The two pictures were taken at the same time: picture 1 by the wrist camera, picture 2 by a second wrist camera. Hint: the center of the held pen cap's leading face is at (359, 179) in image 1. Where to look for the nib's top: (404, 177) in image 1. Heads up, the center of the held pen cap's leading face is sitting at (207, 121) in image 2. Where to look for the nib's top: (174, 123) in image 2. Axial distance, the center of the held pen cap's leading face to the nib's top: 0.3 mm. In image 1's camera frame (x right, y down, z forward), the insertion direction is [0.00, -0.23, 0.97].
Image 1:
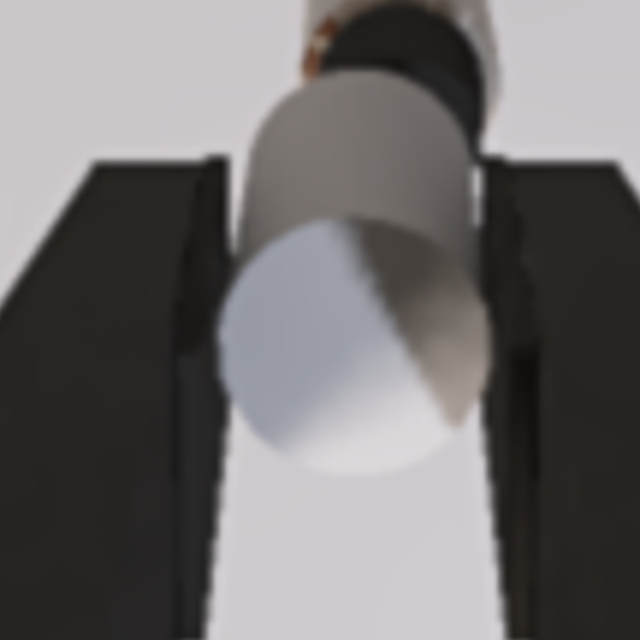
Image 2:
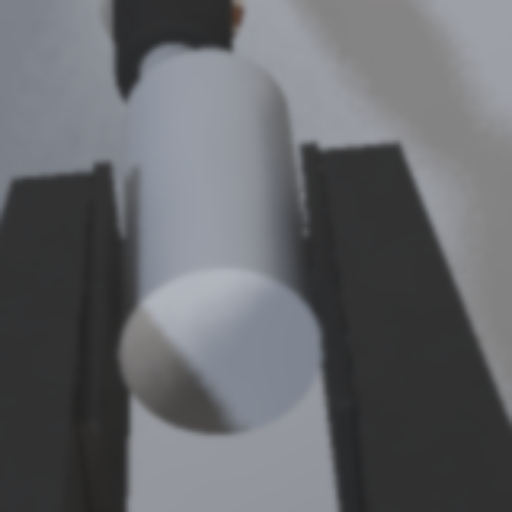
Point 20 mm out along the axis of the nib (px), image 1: (408, 270)
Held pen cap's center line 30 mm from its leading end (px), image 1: (355, 319)
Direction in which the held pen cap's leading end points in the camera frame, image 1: [0.01, -0.21, 0.98]
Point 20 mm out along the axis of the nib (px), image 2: (175, 242)
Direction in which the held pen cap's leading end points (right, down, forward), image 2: [-0.04, -0.37, 0.93]
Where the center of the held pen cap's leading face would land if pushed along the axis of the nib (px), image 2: (207, 120)
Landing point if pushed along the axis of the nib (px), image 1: (359, 177)
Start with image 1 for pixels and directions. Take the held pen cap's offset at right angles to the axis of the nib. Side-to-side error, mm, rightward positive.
-3.1 mm
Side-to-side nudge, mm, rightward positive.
3.1 mm
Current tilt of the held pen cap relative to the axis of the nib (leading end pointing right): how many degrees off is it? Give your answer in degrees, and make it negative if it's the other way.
0
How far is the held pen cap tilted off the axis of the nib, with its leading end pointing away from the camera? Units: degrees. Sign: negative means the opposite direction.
1
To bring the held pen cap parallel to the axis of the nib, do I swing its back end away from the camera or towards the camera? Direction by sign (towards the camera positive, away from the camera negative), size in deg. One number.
-1
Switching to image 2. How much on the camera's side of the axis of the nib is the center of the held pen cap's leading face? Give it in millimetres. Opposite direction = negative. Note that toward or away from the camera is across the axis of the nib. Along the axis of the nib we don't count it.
0.2
